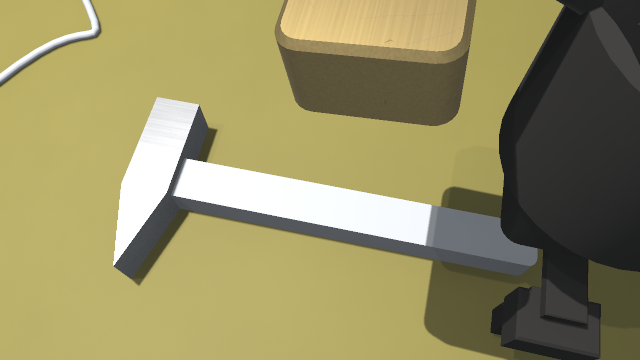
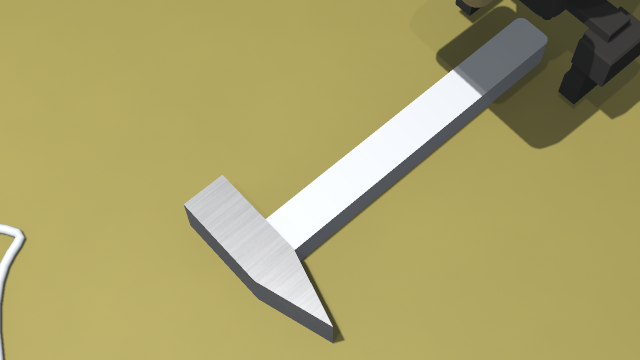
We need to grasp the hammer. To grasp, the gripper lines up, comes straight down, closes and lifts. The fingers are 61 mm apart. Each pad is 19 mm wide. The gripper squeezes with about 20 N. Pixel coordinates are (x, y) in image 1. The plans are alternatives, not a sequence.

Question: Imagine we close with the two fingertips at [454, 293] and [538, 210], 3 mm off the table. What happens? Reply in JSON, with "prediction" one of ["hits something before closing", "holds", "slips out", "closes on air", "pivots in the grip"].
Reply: {"prediction": "pivots in the grip"}

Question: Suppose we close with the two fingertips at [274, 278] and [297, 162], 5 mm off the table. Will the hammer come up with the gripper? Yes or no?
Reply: Yes

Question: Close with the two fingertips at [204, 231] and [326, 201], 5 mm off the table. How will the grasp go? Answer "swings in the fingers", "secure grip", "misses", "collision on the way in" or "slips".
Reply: collision on the way in

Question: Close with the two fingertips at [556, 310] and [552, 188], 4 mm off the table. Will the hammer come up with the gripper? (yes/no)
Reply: no

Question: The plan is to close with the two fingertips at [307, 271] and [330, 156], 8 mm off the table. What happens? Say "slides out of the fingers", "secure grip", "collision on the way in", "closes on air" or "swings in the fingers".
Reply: secure grip

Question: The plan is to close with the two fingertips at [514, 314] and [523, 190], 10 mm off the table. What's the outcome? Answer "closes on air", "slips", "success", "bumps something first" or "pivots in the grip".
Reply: pivots in the grip

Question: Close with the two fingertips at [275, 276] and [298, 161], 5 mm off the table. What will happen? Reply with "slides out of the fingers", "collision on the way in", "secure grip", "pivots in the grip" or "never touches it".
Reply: secure grip

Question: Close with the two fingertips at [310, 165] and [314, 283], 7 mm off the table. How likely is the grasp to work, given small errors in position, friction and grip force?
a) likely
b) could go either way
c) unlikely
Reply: a

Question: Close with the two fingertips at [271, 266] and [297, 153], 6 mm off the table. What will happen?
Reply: It's held firmly, and lifts cleanly.

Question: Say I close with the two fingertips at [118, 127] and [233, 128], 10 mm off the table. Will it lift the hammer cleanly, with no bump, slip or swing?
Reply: Yes.
